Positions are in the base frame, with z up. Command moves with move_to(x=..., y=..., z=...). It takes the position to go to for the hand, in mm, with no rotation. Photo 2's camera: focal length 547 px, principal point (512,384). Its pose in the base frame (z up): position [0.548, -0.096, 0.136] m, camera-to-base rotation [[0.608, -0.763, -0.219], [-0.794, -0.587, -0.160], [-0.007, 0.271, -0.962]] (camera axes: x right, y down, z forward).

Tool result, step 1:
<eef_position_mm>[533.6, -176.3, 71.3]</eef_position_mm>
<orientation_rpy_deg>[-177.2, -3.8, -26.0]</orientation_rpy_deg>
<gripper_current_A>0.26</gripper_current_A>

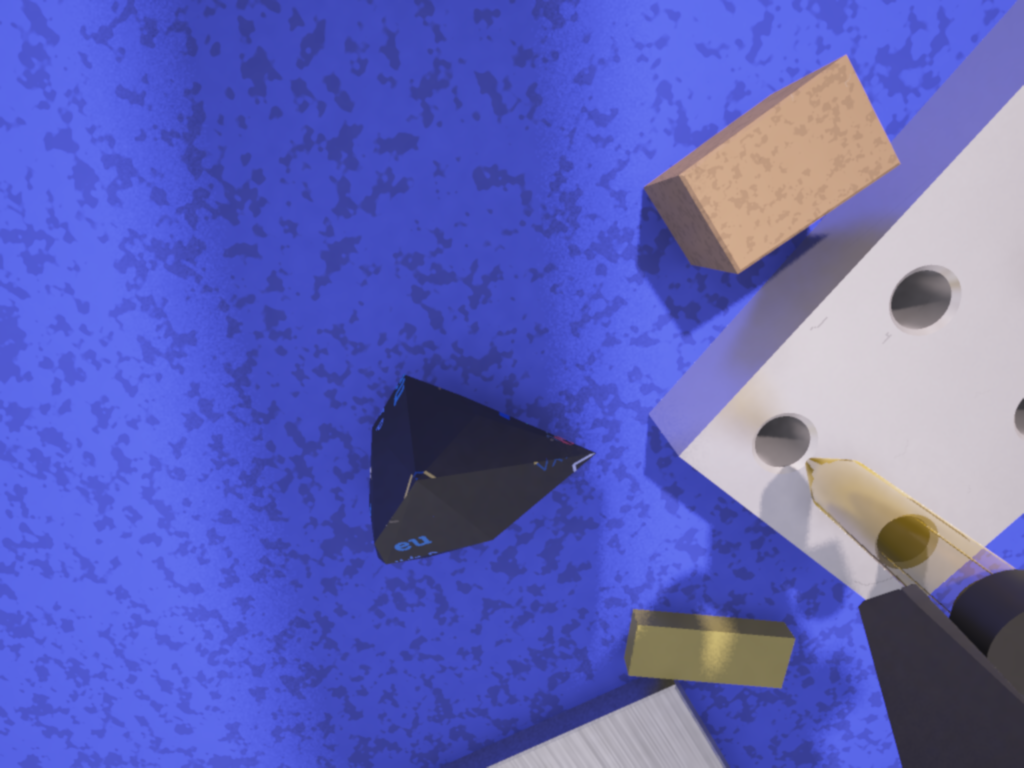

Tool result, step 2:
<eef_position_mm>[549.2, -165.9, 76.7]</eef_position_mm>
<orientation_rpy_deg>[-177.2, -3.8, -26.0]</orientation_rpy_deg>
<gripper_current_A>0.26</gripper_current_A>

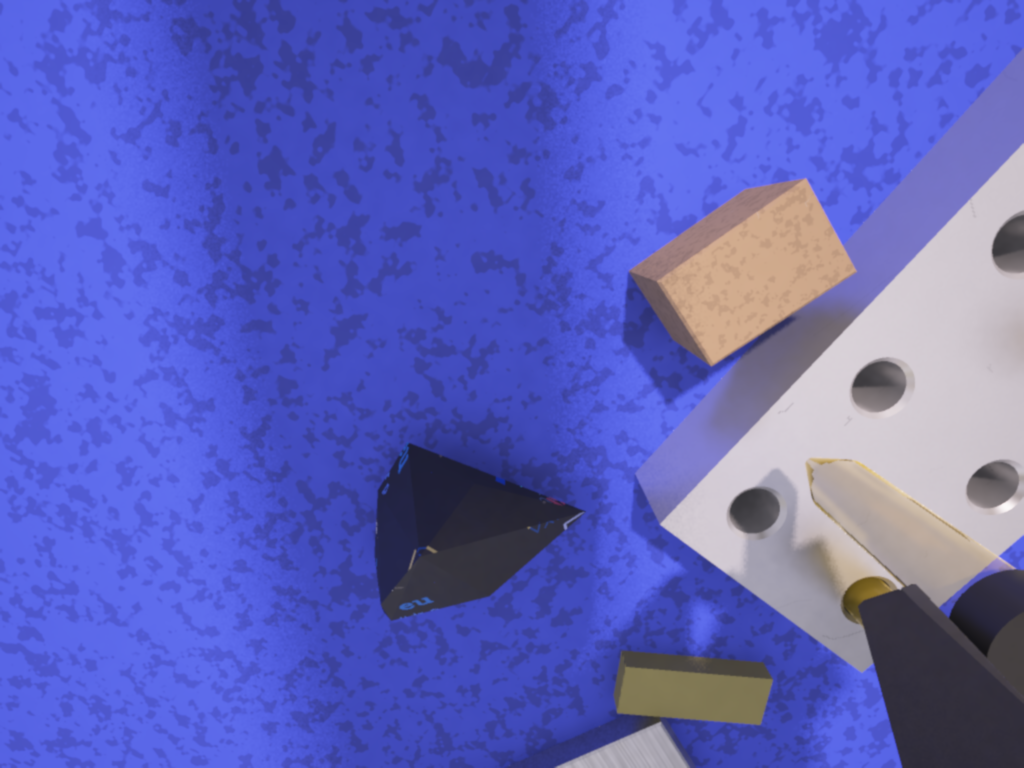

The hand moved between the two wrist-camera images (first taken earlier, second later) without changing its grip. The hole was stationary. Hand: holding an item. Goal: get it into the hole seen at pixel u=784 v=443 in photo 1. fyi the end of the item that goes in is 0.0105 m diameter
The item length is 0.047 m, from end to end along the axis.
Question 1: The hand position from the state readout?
[549.2, -165.9, 76.7]
